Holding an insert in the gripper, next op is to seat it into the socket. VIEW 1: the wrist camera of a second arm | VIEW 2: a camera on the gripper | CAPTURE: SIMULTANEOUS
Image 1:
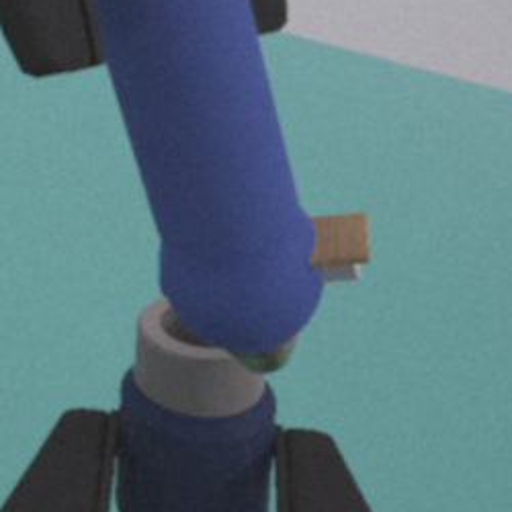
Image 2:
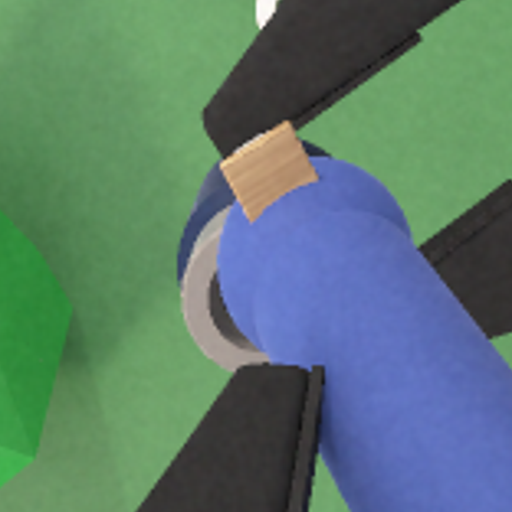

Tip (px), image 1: x=266, y=353
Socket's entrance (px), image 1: x=201, y=324
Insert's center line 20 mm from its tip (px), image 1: x=223, y=200
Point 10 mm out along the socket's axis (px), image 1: x=206, y=241
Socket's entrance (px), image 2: x=259, y=299
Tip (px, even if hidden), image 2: x=278, y=201
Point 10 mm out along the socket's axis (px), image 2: x=249, y=342
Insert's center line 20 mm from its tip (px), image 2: x=344, y=303
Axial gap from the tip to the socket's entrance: 1 mm
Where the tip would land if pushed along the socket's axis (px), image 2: x=279, y=197
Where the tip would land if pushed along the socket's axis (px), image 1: x=265, y=363
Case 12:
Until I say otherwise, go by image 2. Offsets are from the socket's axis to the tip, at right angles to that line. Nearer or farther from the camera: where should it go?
farther
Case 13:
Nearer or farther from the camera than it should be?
nearer
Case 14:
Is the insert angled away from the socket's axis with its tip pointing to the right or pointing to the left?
Left
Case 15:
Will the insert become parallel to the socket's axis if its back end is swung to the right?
No
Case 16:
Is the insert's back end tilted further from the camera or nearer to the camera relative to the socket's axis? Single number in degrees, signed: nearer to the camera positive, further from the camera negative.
-1.6
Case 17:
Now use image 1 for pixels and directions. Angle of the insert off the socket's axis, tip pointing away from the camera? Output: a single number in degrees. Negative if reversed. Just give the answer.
14.5
